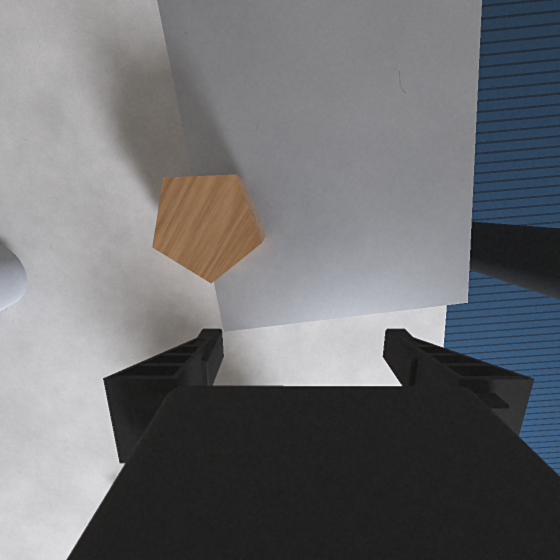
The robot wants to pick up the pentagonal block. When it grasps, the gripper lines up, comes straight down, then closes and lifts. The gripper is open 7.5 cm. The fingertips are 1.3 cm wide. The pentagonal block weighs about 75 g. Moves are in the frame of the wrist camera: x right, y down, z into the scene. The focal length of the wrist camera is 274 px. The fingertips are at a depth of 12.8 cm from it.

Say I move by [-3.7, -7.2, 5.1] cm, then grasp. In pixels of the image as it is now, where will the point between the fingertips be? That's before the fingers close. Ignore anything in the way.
[240, 214]

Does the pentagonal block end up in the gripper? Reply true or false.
false
